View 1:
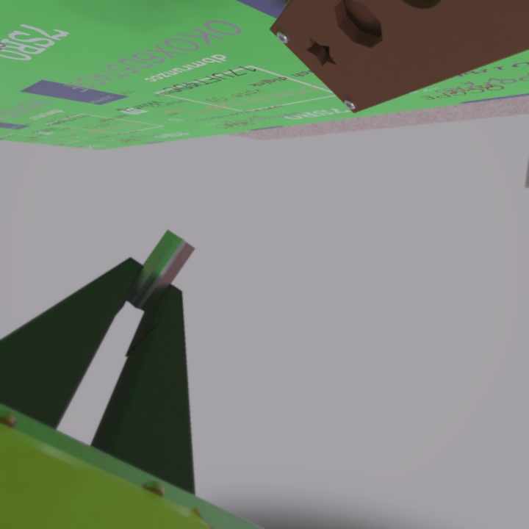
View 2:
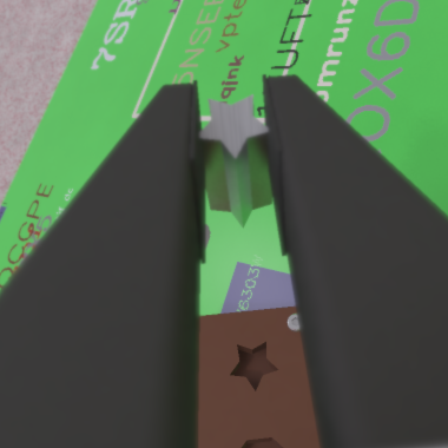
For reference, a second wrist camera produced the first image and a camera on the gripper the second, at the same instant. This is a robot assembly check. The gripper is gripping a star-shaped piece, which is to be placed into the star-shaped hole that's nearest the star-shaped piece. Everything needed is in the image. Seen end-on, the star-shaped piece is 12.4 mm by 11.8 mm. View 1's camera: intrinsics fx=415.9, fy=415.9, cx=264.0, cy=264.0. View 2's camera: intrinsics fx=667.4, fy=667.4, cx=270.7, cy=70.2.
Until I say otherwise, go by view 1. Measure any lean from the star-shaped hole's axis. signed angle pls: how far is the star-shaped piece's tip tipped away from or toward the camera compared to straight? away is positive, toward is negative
+6°
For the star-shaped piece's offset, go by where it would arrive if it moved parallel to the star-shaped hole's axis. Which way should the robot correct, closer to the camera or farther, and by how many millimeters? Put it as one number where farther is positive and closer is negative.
-6.3 mm
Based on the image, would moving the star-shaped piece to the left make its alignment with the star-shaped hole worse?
Yes
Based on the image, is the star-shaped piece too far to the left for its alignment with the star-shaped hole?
Yes
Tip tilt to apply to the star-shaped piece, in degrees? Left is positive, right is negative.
-2°
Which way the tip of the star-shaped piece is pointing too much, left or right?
It points too much to the left.
